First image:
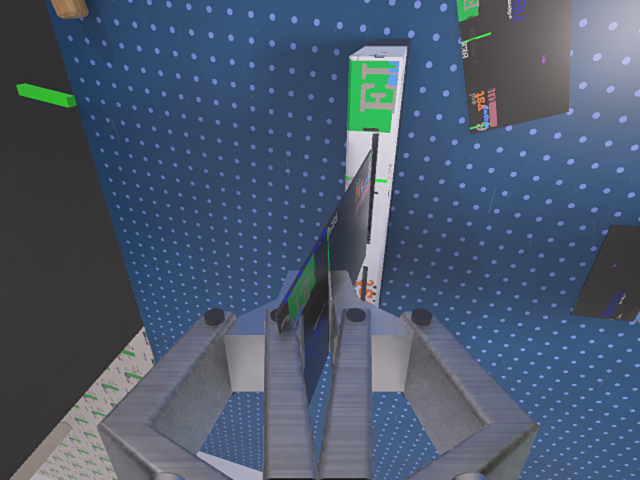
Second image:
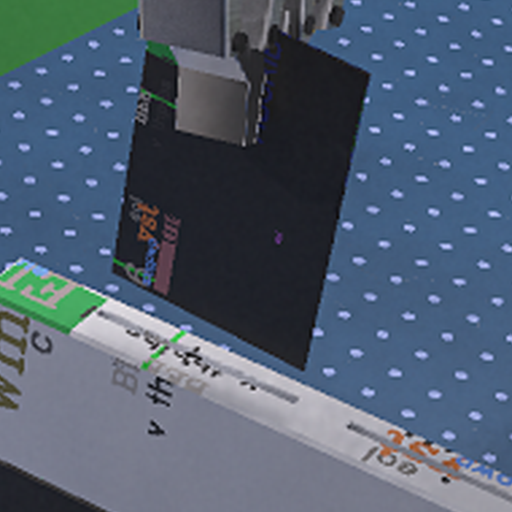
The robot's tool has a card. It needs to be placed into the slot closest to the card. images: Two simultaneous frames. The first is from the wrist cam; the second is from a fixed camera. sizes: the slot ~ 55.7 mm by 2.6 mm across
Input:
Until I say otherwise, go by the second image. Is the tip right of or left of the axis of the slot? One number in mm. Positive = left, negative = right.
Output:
-1

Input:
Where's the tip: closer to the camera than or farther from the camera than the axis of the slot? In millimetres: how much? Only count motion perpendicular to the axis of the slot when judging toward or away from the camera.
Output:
Closer, 1 mm

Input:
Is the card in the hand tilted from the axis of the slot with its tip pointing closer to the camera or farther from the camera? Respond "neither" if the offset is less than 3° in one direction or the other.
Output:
Farther

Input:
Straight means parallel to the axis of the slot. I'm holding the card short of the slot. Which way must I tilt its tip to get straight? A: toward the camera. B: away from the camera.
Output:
A

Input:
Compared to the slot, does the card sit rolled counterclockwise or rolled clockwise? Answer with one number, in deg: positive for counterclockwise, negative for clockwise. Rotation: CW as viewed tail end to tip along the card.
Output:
0.0

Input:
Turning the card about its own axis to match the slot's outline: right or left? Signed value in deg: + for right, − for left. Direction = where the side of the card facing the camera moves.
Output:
0.0

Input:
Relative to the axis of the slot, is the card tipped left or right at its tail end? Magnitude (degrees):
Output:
Right, 1.1°
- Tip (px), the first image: (367, 208)
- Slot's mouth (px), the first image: (370, 194)
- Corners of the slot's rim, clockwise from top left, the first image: (372, 133), (378, 133), (369, 245), (364, 244)
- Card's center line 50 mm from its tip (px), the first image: (332, 286)
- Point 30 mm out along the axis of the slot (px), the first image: (361, 228)
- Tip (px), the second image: (206, 321)
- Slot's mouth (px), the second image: (195, 354)
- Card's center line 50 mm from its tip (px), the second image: (238, 154)
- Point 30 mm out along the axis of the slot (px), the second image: (212, 249)
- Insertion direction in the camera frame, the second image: [-0.10, 0.80, 0.60]
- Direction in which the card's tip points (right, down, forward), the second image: [-0.10, 0.72, 0.69]
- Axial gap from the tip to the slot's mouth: 10 mm
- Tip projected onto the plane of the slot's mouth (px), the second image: (200, 357)
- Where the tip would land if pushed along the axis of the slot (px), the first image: (370, 197)
